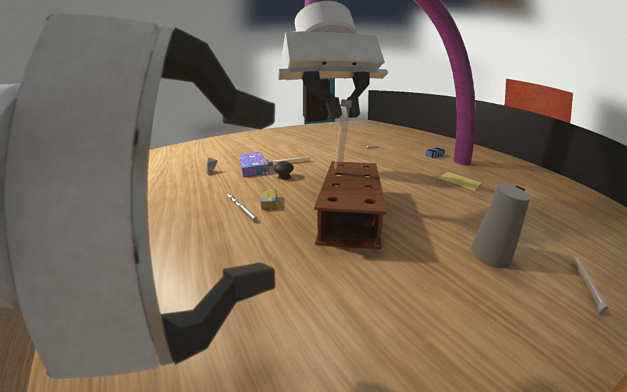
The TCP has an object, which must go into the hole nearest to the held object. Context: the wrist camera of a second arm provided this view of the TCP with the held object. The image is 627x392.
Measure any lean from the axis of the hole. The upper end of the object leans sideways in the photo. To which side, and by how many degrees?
Right, 6°
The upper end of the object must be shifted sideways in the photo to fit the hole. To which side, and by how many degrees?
Left, 6°
